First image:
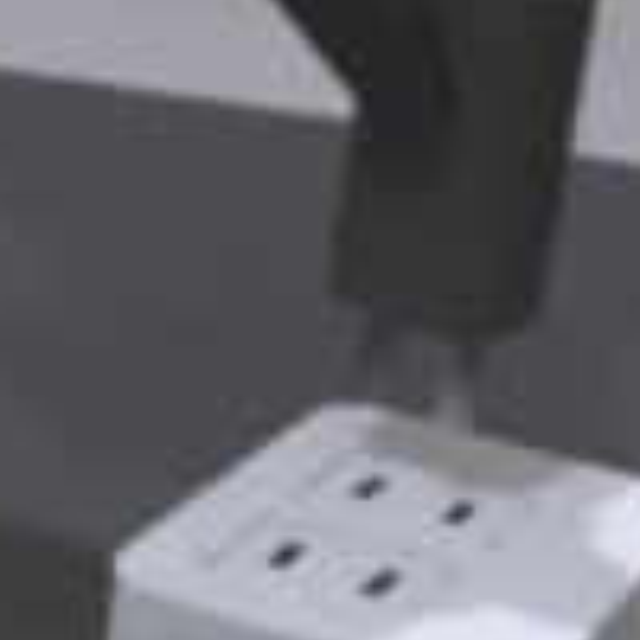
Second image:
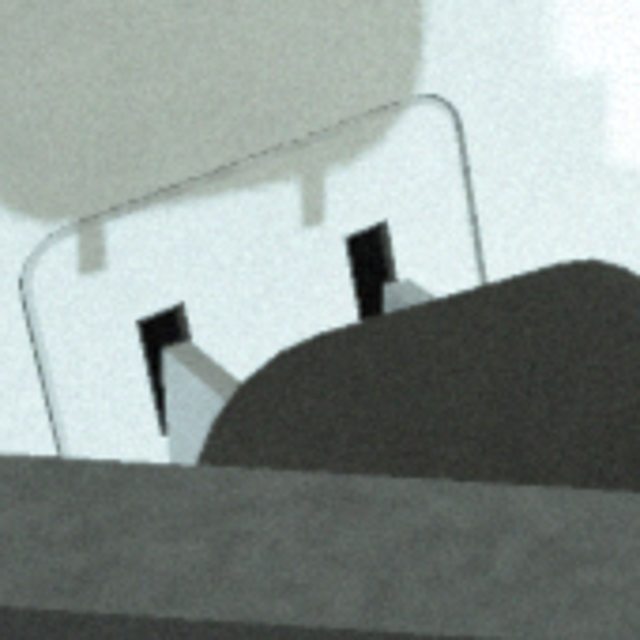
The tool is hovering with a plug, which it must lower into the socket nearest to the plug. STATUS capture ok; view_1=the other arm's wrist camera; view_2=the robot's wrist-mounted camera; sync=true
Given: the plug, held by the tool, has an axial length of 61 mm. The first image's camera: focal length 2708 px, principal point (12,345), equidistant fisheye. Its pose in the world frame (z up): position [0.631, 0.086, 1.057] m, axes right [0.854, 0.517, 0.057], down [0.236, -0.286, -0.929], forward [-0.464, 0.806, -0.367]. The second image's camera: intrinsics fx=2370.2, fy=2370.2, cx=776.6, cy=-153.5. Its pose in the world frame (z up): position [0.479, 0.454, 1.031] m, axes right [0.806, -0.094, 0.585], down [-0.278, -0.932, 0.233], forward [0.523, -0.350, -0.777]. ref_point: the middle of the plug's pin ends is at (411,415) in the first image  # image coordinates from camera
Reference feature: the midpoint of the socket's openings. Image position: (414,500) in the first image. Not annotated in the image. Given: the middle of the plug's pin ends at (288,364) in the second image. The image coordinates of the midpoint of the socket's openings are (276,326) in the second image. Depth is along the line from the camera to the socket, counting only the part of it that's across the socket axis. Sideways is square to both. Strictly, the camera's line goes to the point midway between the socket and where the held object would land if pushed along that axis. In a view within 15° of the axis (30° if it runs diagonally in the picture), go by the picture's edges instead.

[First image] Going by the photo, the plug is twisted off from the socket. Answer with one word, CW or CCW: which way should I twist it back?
CCW

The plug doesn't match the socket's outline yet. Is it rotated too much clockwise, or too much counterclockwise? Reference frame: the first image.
It's rotated too much clockwise.

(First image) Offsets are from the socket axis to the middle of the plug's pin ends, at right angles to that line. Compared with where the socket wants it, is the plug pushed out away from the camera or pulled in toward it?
Pushed out

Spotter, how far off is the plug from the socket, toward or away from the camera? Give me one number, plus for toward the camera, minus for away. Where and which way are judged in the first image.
-4.4 mm

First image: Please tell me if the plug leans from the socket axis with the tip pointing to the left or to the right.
Left
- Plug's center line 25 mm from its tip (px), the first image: (444,232)
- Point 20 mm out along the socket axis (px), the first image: (432,355)
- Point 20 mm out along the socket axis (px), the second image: (442,480)
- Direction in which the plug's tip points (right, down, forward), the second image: [-0.62, -0.20, 0.76]
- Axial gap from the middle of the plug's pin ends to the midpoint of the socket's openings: 9.8 mm
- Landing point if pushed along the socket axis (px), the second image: (214,294)
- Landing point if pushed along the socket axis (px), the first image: (402,485)
